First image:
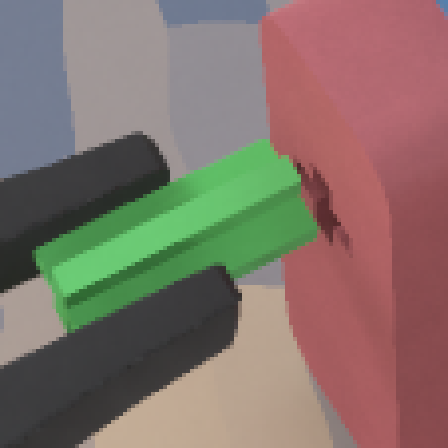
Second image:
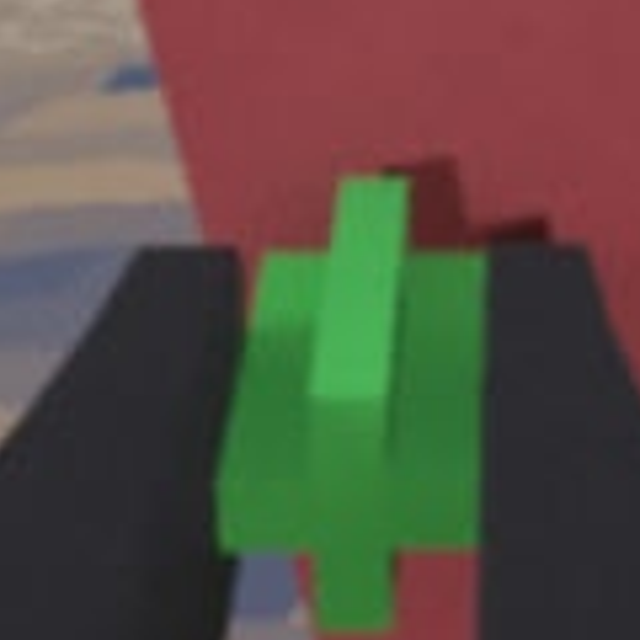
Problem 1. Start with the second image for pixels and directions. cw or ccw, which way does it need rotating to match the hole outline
ccw

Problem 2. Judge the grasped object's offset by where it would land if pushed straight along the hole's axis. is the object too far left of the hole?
yes

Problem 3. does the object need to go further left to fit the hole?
no
